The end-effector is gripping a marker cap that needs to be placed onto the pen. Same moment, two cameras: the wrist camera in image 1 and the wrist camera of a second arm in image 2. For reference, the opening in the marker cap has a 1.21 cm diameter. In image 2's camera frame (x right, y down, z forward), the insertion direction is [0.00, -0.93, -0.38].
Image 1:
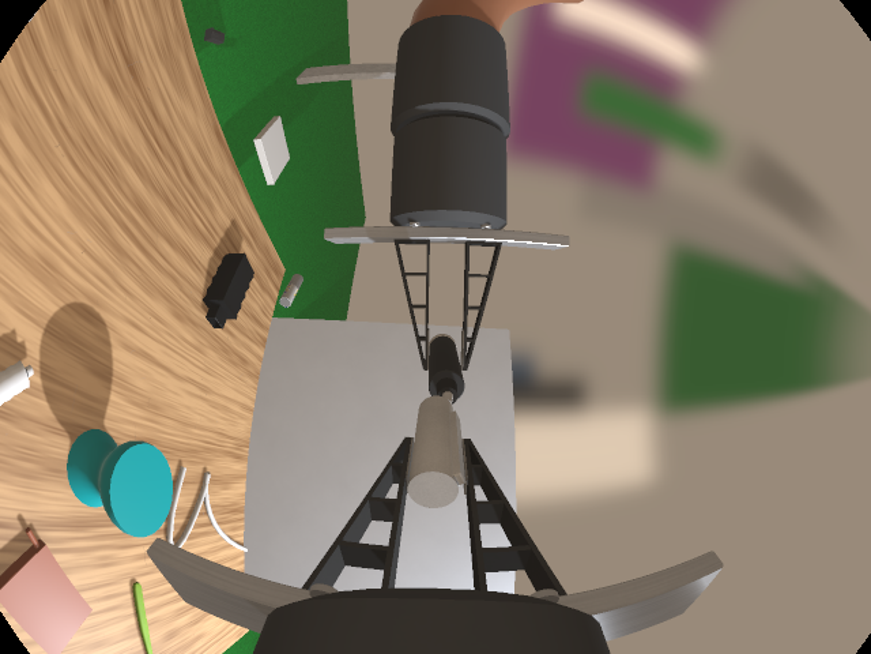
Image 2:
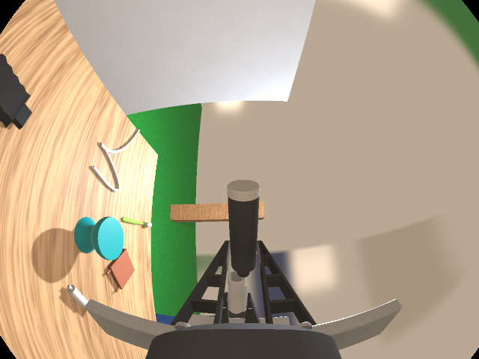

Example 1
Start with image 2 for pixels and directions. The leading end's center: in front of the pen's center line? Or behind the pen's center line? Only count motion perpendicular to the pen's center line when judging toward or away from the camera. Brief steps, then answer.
Image 2: leading end at [236, 276], pen at [243, 277]
Image 1: leading end at [436, 411], pen at [448, 403]
Let g be the gap along the axis, d the offset away from image 2's camera, and s the offset to the right in image 2
s ≈ -5.4 mm
In image 2 it looks -1.3 mm out along the axis: 0.62 g - 0.79 d - 0.02 s = -1.3
In image 1 it looks 3.0 mm out along the axis: 0.48 g + 0.87 d + 0.14 s = 3.0
Solving: g = 1.9 mm, d = 3.3 mm
Answer: Behind

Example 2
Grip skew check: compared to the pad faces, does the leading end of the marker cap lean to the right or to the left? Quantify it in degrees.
0°

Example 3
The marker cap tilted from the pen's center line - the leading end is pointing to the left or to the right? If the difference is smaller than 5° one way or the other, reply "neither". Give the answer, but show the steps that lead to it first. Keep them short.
Leading end at [236, 276]
50 mm back along its center line: [236, 305]
If it were straight, that would be at [238, 304]
The difference has a component of 1.7 px to the left
At about 0.99 px/mm, that's 1.7 / 0.99 = 1.7 mm
Its tail end leans asin(1.7 / 50) = 2° that way, so its leading end points to the right
Answer: neither

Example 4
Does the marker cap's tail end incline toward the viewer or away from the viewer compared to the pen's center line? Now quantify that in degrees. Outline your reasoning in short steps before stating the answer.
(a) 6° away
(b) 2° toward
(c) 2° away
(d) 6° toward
Leading end at [236, 276]
50 mm back along its center line: [236, 305]
If it were straight, that would be at [238, 304]
The difference has a component of 1.2 px toward the viewer
At about 0.8 px/mm, that's 1.2 / 0.8 = 1.5 mm
Its tail end leans asin(1.5 / 50) = 2° that way, so its leading end points away from the viewer
Answer: b

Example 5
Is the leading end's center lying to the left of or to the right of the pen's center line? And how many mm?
Left, 5.4 mm

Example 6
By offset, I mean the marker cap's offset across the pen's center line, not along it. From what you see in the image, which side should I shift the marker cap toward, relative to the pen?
The right
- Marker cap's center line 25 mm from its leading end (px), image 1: [434, 441]
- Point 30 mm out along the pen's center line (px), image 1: [452, 441]
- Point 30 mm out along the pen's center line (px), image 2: [243, 296]
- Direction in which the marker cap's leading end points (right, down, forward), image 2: [0.03, -0.94, -0.35]
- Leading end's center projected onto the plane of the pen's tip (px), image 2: [236, 274]
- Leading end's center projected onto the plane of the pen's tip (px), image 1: [436, 409]

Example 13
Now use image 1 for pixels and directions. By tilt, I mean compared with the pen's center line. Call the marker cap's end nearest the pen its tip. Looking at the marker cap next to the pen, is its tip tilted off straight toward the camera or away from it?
Its tip is tilted off away from the camera.

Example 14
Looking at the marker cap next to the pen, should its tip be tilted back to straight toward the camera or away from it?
Its tip should be tilted back toward the camera.
